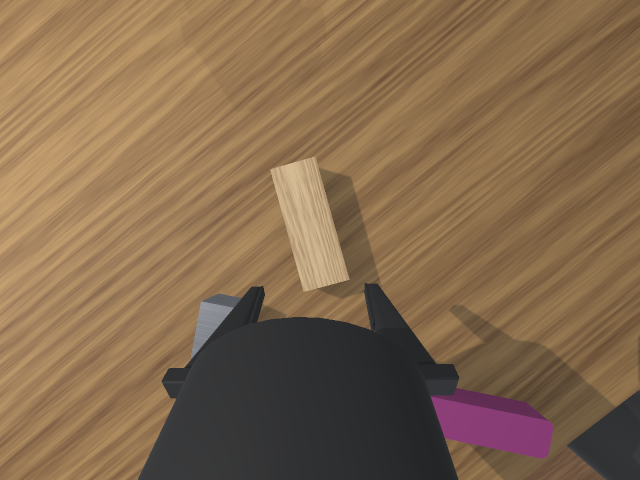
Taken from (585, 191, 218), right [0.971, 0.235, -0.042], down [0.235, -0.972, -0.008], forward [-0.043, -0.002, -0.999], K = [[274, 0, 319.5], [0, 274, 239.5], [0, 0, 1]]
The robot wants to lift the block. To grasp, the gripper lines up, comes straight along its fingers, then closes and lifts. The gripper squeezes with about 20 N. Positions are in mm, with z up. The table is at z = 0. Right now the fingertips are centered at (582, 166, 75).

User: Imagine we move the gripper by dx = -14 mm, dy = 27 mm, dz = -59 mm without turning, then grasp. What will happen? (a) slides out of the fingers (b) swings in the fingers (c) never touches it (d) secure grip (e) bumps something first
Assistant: d

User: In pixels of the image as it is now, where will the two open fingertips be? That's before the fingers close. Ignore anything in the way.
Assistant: (274, 236) and (344, 234)
